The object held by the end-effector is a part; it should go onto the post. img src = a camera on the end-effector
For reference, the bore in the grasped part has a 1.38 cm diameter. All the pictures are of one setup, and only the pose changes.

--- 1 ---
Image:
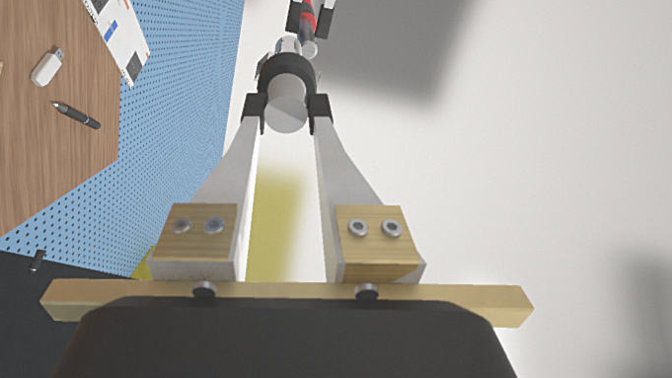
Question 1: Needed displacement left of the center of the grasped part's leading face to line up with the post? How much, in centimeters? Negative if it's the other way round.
-1.31
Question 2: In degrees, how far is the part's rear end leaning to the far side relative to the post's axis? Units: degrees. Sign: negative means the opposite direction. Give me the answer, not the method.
-0.8
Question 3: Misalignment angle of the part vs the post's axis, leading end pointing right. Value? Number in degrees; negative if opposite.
+0.5
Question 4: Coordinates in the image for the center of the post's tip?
(307, 51)
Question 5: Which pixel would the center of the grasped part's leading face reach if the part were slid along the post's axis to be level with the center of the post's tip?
(288, 47)

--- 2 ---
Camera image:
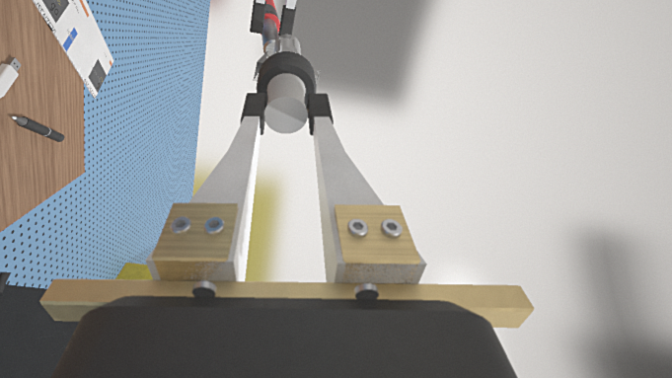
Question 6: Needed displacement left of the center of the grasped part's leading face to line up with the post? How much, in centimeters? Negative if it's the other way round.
+0.99
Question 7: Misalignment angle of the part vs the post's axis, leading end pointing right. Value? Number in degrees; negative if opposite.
+5.9
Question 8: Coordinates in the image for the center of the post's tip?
(272, 49)
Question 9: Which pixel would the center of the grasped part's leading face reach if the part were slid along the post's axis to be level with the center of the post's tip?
(285, 42)

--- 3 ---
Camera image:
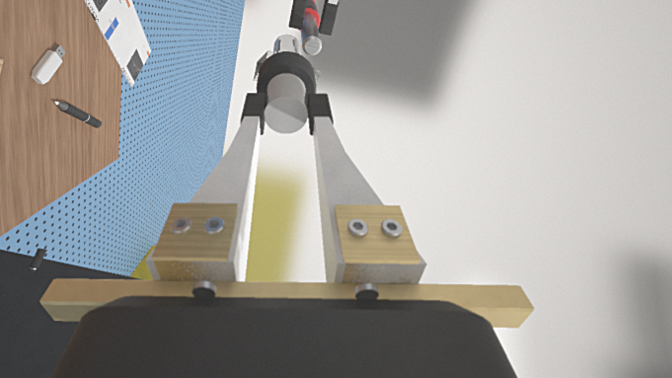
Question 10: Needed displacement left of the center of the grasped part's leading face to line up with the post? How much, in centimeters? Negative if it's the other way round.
-1.69
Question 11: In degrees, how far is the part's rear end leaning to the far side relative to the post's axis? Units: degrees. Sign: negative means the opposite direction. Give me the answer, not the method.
0.0
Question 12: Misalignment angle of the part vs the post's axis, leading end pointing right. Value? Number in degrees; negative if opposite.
0.0
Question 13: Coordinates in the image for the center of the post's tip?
(312, 46)
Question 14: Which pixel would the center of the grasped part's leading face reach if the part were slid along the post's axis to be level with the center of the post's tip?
(286, 47)

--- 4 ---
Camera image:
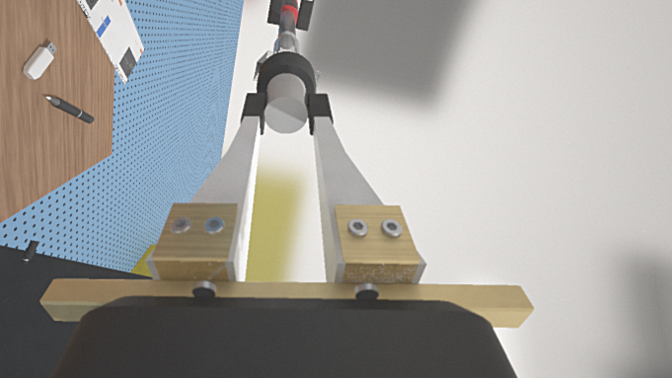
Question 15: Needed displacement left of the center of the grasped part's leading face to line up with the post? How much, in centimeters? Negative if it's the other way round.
0.00
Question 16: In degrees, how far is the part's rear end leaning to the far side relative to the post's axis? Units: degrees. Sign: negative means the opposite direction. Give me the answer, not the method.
0.0
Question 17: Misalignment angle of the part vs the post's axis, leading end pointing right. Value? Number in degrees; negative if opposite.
0.0
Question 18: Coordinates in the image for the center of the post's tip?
(286, 41)
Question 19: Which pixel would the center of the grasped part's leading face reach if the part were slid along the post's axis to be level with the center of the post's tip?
(286, 41)

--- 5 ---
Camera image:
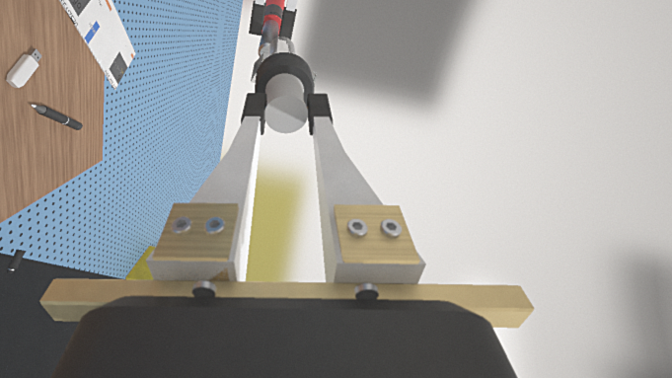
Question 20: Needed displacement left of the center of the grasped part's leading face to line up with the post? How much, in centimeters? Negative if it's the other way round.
+0.95
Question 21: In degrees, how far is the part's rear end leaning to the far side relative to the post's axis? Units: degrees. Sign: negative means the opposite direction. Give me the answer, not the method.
-1.6
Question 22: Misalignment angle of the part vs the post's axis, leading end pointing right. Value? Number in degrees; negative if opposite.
-2.2
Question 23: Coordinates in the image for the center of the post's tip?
(267, 53)
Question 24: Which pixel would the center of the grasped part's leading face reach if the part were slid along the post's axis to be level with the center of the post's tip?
(281, 48)
